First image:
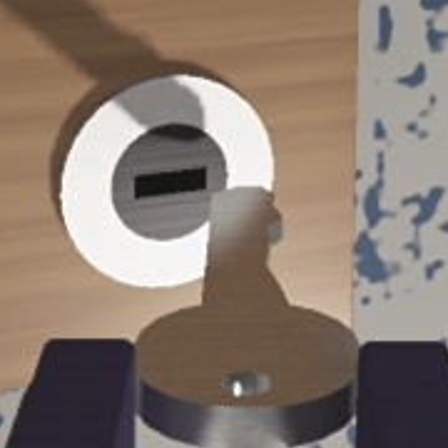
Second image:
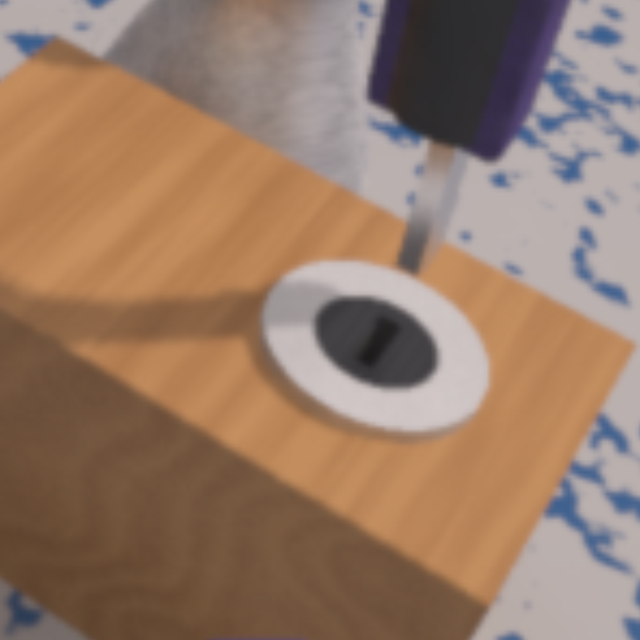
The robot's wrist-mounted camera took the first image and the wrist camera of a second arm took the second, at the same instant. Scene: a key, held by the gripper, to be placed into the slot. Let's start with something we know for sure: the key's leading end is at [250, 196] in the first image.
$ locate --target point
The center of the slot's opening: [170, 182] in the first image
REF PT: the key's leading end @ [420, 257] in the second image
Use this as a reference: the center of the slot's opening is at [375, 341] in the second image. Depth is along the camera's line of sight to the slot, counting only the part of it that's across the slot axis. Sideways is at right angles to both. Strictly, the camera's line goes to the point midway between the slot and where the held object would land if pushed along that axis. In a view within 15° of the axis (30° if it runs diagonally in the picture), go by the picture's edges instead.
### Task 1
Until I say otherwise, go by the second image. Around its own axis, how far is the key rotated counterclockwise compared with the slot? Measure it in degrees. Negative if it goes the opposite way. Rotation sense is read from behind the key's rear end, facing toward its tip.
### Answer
-0.8

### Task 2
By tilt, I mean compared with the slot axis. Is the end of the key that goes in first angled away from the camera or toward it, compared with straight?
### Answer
away

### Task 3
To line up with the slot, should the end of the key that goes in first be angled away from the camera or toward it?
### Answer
toward

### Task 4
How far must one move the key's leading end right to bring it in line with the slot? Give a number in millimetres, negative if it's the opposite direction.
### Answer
-0.7

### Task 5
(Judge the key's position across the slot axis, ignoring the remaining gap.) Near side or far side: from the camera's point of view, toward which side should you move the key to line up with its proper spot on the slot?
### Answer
Near side

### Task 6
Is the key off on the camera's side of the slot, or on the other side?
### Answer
the other side

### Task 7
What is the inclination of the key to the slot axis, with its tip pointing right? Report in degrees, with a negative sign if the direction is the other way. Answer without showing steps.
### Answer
+3.7

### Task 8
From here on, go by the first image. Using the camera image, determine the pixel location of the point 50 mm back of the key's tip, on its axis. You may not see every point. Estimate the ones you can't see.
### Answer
[246, 414]

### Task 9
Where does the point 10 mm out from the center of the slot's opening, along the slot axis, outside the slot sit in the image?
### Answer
[196, 212]

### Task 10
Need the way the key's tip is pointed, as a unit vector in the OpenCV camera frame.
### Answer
[-0.03, -0.17, 0.99]

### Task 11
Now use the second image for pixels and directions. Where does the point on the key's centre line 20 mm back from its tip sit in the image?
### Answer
[449, 161]

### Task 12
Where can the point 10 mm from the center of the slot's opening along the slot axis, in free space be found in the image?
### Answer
[403, 279]

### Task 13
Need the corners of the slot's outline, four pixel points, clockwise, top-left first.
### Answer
[380, 314], [402, 326], [371, 369], [348, 356]

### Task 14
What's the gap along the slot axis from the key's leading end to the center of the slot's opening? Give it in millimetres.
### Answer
8.2 mm

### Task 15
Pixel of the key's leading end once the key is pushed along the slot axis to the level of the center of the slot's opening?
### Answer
[398, 307]

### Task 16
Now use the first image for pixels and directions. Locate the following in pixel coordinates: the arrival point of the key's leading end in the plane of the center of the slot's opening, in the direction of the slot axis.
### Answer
[226, 173]
